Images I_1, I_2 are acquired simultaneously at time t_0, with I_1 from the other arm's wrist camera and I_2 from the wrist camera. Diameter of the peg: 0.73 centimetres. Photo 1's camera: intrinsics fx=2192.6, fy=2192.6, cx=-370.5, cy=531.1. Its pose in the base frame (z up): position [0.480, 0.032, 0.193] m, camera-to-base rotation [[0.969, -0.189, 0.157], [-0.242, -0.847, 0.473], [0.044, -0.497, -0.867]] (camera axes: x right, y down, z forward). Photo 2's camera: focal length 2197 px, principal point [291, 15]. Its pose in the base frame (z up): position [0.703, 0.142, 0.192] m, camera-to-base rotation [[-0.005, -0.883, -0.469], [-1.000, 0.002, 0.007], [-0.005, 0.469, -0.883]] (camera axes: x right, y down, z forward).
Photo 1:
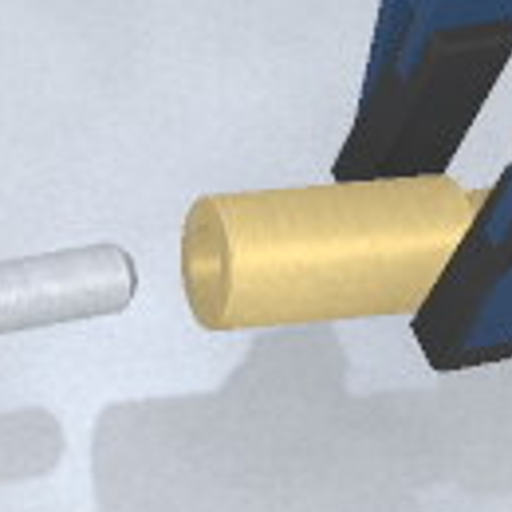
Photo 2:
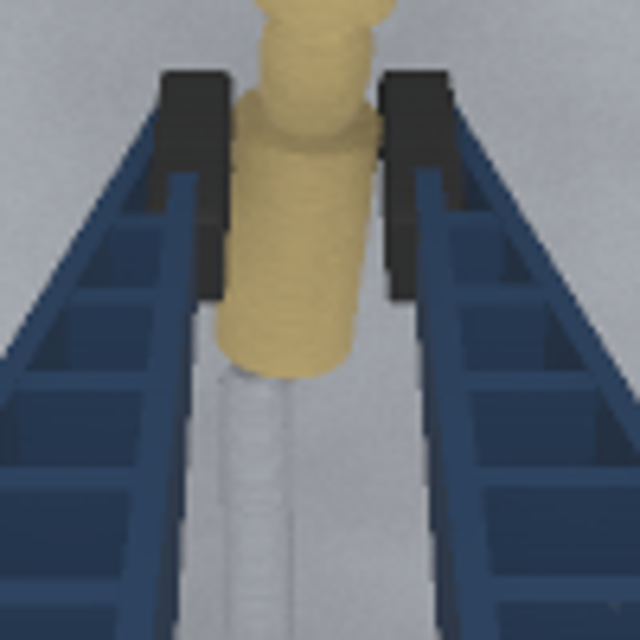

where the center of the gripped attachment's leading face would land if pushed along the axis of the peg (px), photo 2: [283, 390]
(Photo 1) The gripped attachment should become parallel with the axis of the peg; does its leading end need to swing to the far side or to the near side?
near side
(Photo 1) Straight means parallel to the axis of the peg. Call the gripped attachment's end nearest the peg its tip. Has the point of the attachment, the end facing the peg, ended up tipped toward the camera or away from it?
Away from it
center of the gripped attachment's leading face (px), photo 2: [282, 337]
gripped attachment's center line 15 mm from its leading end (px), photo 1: [348, 250]
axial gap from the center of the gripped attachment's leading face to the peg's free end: 6.3 mm
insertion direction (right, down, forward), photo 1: [-0.97, 0.19, -0.16]
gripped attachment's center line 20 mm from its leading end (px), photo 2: [303, 162]
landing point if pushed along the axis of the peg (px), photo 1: [146, 274]
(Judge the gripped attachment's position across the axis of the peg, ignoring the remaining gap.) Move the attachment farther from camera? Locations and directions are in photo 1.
Yes
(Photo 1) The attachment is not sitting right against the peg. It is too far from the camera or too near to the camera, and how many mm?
Too near to the camera, by 4.6 mm.
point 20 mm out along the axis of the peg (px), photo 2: [252, 197]
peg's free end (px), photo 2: [255, 367]
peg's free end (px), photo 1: [127, 274]
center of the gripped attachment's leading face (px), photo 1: [205, 263]
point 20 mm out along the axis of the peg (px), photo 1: [309, 241]
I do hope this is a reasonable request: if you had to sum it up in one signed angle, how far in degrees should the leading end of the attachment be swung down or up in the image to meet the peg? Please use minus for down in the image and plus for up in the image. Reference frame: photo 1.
-5°
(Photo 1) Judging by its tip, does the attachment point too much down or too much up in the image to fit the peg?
up
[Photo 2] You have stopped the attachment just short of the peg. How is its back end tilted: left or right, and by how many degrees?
Right, 6°
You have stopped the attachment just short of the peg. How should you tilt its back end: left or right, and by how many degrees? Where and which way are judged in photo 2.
Left, 6°
